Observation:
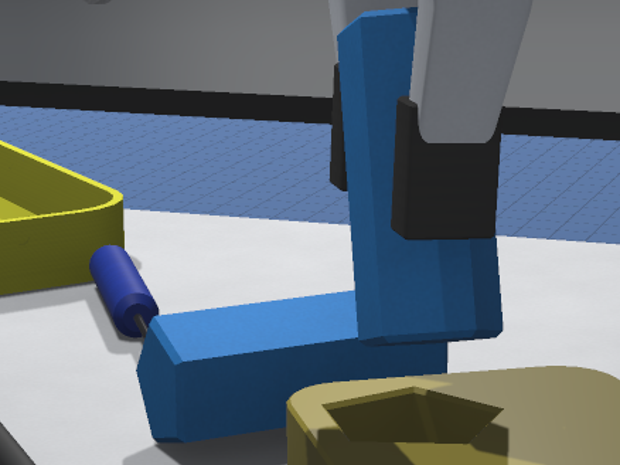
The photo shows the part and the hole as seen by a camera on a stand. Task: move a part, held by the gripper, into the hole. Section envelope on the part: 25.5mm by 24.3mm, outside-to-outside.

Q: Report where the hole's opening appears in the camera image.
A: x=411, y=416
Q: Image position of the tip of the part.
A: x=430, y=341
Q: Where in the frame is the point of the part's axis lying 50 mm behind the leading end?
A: x=409, y=58
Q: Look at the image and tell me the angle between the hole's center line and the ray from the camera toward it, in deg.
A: 71 degrees
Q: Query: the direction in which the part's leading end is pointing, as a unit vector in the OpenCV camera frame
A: [0.07, 0.99, -0.08]
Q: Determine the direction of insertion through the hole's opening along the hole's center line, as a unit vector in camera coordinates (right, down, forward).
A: [0.02, 0.97, 0.25]
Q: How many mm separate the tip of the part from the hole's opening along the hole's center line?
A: 11.5 mm
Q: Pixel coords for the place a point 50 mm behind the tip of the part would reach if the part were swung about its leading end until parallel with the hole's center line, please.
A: x=433, y=55
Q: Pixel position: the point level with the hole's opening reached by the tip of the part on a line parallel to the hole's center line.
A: x=430, y=404
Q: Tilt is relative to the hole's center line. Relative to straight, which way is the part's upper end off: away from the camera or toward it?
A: Its upper end is off away from the camera.
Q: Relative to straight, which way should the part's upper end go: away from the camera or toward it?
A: Its upper end should go toward the camera.
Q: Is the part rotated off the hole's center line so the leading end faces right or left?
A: Right
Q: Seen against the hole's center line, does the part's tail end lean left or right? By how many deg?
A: Left, 5 degrees
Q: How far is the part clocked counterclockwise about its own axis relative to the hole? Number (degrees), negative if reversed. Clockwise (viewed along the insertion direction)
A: 1
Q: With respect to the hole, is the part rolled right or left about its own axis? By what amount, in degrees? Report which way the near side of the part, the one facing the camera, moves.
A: Right, 1 degree
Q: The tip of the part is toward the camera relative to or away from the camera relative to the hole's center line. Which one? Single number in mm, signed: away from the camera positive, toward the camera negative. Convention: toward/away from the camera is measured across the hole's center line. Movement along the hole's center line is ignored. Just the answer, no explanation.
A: 6.5
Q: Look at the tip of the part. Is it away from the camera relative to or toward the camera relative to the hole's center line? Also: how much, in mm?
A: Away, 6.5 mm
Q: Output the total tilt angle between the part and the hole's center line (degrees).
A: 19 degrees
